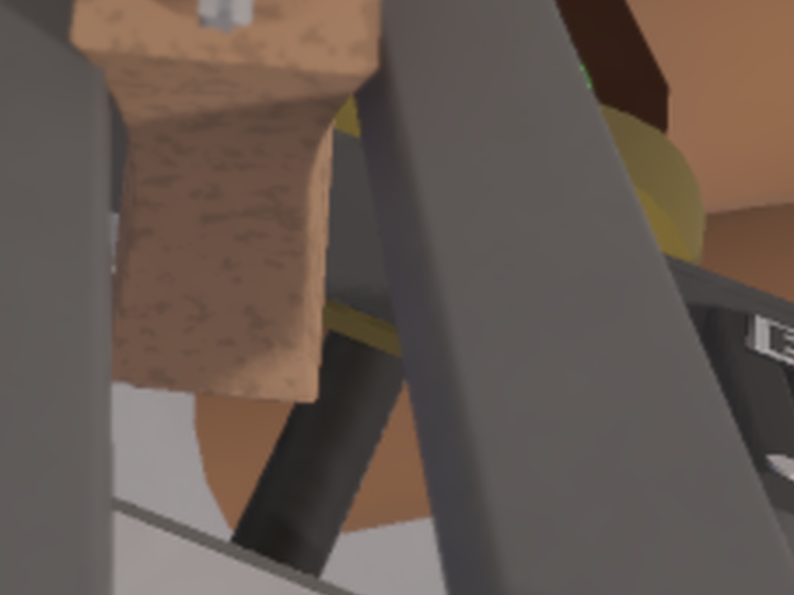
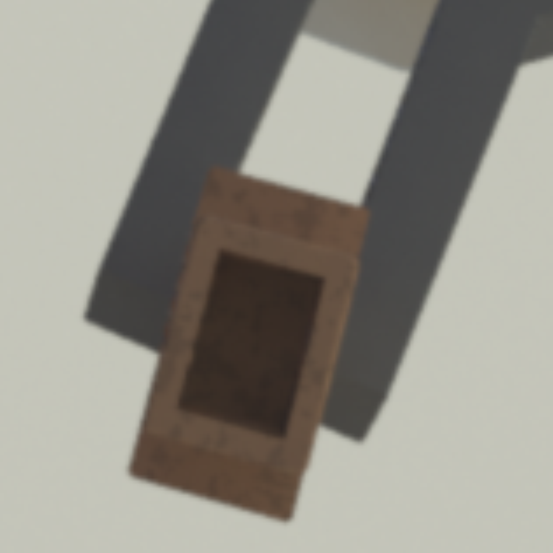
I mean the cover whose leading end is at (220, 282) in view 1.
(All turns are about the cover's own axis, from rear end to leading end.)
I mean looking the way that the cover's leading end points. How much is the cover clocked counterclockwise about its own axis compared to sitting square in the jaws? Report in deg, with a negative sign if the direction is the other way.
-8
